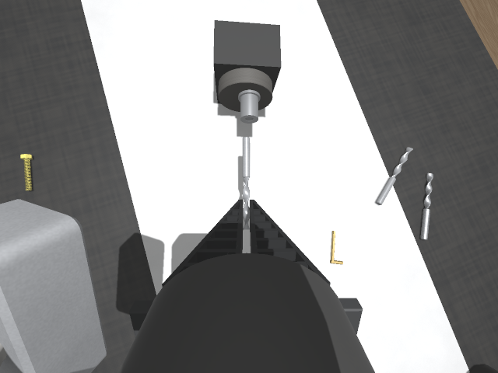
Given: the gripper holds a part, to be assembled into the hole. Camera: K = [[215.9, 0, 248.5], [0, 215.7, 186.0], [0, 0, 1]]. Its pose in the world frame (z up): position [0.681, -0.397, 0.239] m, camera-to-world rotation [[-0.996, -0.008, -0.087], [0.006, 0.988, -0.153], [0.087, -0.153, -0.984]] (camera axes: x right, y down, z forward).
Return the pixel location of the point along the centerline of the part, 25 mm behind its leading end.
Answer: (246, 164)
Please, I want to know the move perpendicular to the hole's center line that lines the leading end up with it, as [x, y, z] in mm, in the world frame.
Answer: [-3.8, 0.0, -8.1]
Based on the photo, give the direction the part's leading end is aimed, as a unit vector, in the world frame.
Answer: [0.00, -1.00, 0.00]
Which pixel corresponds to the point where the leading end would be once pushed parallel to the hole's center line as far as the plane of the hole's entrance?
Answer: (246, 115)
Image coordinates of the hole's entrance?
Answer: (249, 119)
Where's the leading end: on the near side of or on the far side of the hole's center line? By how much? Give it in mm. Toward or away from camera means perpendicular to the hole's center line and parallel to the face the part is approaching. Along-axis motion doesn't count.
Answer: 8.4 mm to the near side
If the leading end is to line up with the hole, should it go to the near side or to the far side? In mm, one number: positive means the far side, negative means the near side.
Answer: 8.4
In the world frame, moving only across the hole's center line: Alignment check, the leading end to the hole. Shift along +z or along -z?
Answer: -z
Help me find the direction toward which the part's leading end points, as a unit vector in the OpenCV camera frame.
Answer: [-0.01, -0.99, 0.15]
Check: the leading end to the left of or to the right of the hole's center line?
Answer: Left
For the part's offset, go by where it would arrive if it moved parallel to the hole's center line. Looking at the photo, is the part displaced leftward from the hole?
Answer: Yes
